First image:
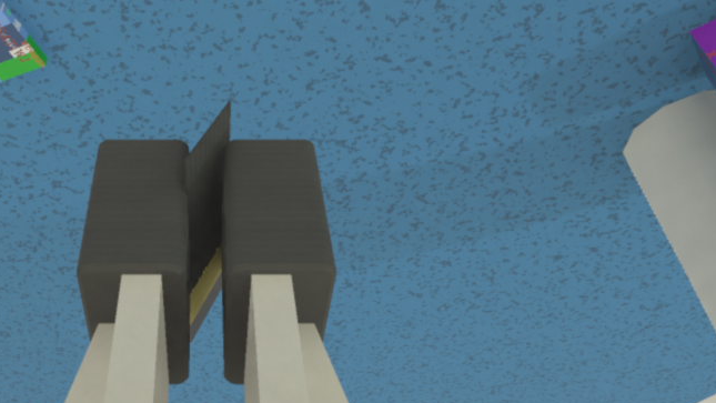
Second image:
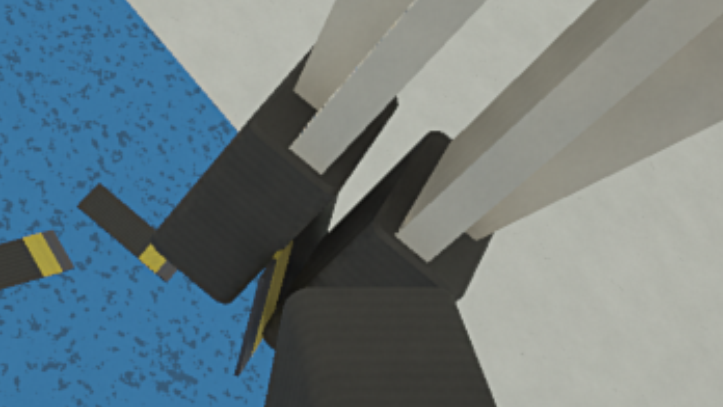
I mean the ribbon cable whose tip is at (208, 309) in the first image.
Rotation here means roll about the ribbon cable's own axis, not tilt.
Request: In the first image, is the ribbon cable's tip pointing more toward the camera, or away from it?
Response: away
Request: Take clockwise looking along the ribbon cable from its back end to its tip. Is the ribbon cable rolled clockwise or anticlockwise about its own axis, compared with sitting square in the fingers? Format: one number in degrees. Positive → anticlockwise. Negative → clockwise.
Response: -24
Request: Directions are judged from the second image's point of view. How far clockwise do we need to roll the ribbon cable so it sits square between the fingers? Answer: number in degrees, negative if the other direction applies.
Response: 24
